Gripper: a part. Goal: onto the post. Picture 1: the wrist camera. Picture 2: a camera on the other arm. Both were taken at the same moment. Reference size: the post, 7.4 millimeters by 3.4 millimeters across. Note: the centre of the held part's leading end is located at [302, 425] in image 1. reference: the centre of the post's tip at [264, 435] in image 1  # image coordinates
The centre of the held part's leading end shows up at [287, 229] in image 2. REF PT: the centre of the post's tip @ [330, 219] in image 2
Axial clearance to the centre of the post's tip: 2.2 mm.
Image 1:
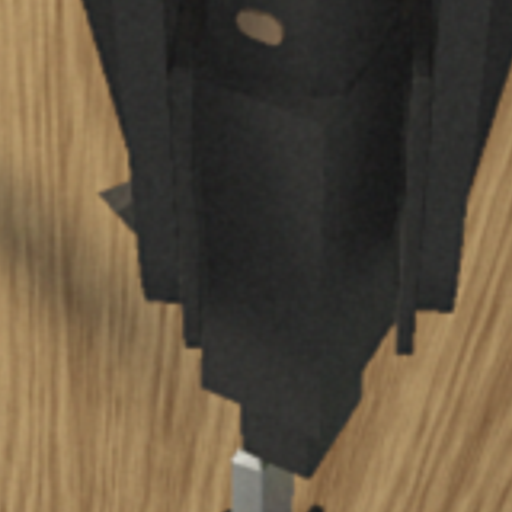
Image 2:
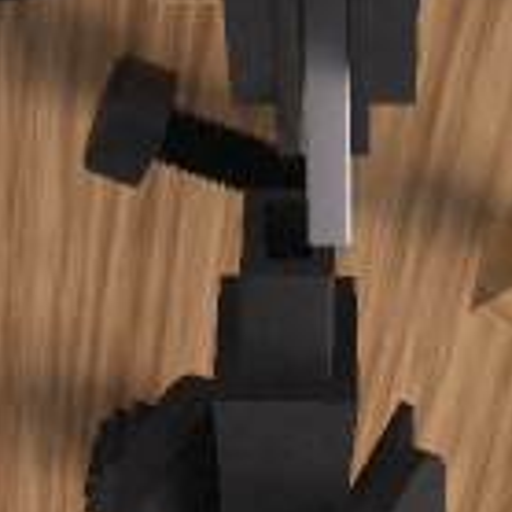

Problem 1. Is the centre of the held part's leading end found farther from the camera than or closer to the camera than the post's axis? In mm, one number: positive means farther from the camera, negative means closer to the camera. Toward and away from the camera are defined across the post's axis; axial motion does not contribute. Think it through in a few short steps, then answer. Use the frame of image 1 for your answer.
Image 1: leading end at [302, 425], post at [264, 435]
Image 2: leading end at [287, 229], post at [330, 219]
Let g be the gap along the axis, d the offset away from image 1's camera, and s the offset to the right in image 1
s ≈ 3.6 mm
In image 1 it looks 1.1 mm out along the axis: 0.7 g + 0.71 d - 0.01 s = 1.1
In image 2 it looks 0.7 mm out along the axis: 0.72 g - 0.61 d - 0.32 s = 0.7
Solving: g = 2.1 mm, d = -0.5 mm
Final answer: -0.5

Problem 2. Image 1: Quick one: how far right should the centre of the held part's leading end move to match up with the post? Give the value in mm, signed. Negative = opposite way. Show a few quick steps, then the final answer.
Leading end at [302, 425], post at [264, 435]
Gap along the axis ≈ 2.2 mm
Pushed straight on, it lands at [302, 440]
Its miss has a component of 37.8 px right
Scale that way ≈ 10.36 px/mm
Offset = 37.8 / 10.36 = 3.6 mm
Final answer: -3.6

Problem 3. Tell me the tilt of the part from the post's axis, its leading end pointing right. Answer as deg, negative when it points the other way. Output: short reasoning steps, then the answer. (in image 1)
Leading end at [302, 425]
30 mm back along its center line: [303, 198]
If it were straight, that would be at [312, 167]
The difference has a component of 8.0 px left
At about 12.28 px/mm, that's 8.0 / 12.28 = 0.7 mm
Its tail end leans asin(0.7 / 30) = 1° that way, so its leading end points right
Final answer: 1

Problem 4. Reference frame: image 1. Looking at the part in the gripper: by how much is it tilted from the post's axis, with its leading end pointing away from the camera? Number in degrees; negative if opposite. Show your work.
Leading end at [302, 425]
30 mm back along its center line: [303, 198]
If it were straight, that would be at [312, 167]
The difference has a component of 29.2 px closer to the camera
At about 7.5 px/mm, that's 29.2 / 7.5 = 3.9 mm
Its tail end leans asin(3.9 / 30) = 7° that way, so its leading end points farther from the camera
Final answer: 7

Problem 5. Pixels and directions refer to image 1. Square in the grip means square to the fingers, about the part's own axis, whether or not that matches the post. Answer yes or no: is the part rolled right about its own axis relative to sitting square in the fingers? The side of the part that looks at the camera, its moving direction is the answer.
no

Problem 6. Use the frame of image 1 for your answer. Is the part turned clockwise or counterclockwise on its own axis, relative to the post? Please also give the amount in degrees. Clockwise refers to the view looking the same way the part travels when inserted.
clockwise, 1°
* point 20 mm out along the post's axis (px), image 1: [266, 275]
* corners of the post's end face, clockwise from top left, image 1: [268, 410], [291, 419], [260, 461], [237, 452]
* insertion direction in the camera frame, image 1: [-0.05, 0.67, 0.74]
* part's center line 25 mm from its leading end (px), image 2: [285, 454]
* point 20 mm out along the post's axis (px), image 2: [334, 385]
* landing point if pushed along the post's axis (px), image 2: [287, 209]

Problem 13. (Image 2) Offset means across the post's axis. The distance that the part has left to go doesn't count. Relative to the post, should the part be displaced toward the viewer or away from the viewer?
Toward the viewer

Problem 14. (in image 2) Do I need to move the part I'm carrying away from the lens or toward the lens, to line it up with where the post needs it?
I need to move it toward the lens.
